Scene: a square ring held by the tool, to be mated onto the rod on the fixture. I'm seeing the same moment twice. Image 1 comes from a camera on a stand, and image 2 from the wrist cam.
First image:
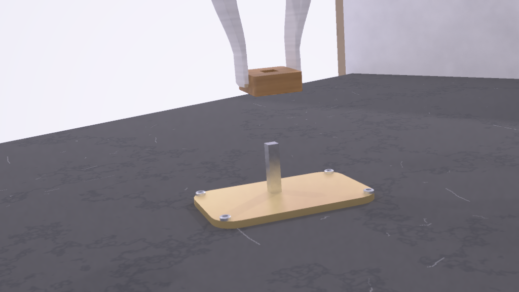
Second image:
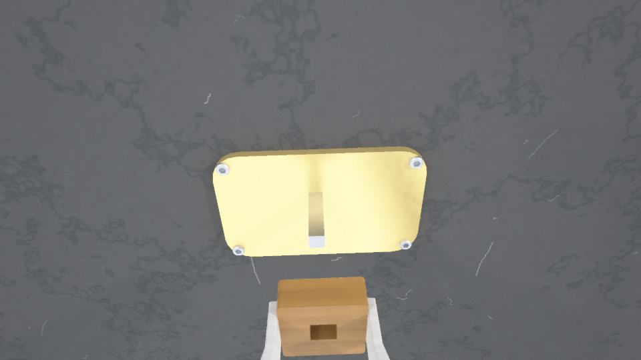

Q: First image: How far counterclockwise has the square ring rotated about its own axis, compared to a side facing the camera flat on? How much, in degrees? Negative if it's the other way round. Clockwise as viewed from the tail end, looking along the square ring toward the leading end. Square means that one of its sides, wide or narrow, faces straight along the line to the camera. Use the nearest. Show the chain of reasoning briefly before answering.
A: Across its leading end, its midline runs from [246, 93] to [293, 87]
Square to the camera, that would run from [245, 91] to [295, 89]
So it's rolled about 21° counterclockwise
Final answer: 21
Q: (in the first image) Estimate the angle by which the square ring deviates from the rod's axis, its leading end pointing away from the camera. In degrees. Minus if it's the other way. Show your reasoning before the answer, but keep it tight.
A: If it were straight, the square ring would be seen about 82° from end-on
It's seen about 80° from end-on
Its tail end leans 82 - 80 = 2° toward the camera, so its leading end points away from the camera
Final answer: 2
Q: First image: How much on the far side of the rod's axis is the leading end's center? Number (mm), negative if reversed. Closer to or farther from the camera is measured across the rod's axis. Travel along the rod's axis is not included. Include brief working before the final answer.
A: The first image: leading end at [270, 90], rod at [271, 143]
The second image: leading end at [322, 303], rod at [316, 241]
Let g be the gap along the axis, d the offset away from the first image's camera, and s the offset to the right in the first image
s ≈ 1.2 mm
In the first image it looks 29.2 mm out along the axis: 0.98 g + 0.22 d = 29.2
In the second image it looks 20.8 mm out along the axis: 0.7 g - 0.67 d + 0.24 s = 20.8
Solving: g = 29.7 mm, d = 0.4 mm
Final answer: 0.4
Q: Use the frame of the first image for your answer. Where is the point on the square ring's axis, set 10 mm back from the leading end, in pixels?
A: [269, 72]
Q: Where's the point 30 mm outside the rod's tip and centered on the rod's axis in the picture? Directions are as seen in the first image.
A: [267, 90]
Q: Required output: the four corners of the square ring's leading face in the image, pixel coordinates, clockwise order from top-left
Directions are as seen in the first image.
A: [238, 89], [283, 84], [303, 91], [255, 97]
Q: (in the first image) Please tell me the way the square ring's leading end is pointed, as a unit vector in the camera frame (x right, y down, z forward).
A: [0.05, 0.96, 0.26]
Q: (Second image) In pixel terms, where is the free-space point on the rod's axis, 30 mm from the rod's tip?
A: [318, 304]
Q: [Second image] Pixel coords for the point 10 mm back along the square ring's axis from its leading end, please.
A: [323, 330]
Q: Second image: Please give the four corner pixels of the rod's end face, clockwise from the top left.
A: [308, 236], [324, 235], [324, 247], [309, 247]
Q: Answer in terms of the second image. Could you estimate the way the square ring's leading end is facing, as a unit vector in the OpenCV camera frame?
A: [-0.03, -0.62, 0.79]
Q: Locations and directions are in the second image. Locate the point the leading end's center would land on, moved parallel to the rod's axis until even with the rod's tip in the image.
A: [320, 241]
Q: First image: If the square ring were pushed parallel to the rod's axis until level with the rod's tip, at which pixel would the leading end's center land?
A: [273, 142]
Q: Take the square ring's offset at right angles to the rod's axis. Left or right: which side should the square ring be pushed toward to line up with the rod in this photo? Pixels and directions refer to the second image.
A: left
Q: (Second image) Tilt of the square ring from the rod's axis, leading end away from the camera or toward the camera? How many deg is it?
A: Toward, 2°
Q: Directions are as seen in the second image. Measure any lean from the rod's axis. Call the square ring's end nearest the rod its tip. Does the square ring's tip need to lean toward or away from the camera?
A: It needs to lean away from the camera.
